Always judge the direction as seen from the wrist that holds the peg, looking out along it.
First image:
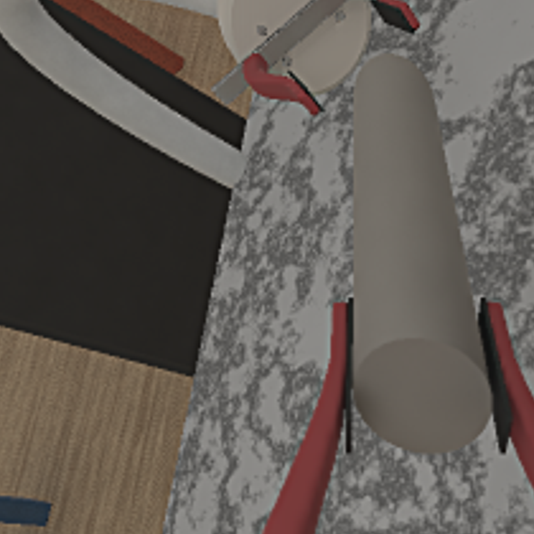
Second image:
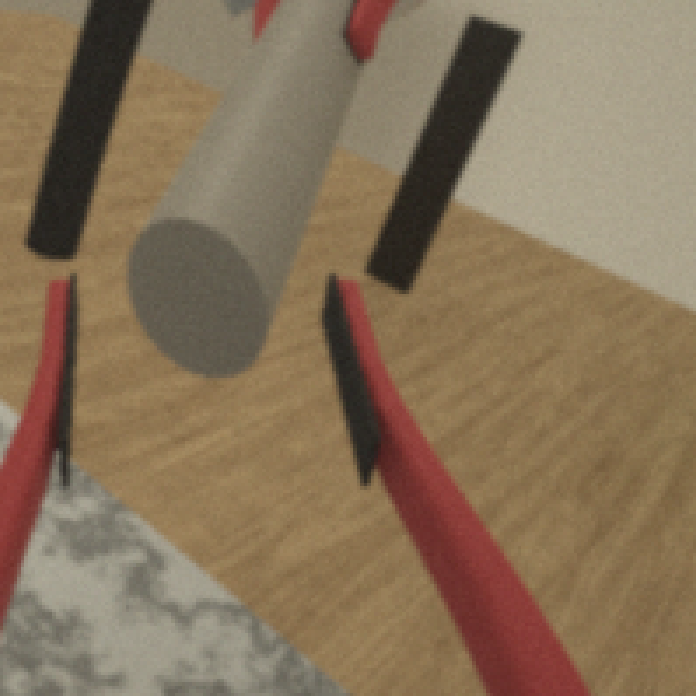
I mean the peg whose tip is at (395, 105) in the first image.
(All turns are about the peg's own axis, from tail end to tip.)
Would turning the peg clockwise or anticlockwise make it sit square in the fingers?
clockwise
